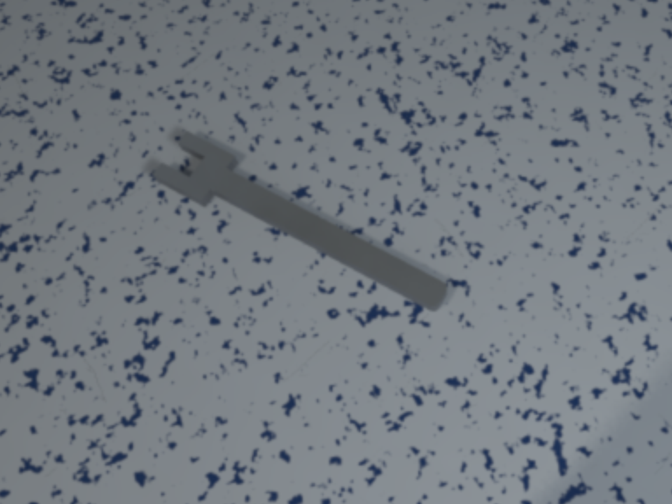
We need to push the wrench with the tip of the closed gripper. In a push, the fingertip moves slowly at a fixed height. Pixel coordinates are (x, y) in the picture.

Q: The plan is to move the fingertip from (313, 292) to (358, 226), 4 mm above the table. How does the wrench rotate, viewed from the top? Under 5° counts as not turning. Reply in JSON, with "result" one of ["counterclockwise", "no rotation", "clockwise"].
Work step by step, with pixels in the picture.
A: In the picture, it goes mostly up.
The center of mass is at (289, 218).
The push's line passes right of the center of mass.
Pushing up, right of the center of mass, turns it counterclockwise.
Answer: {"result": "counterclockwise"}
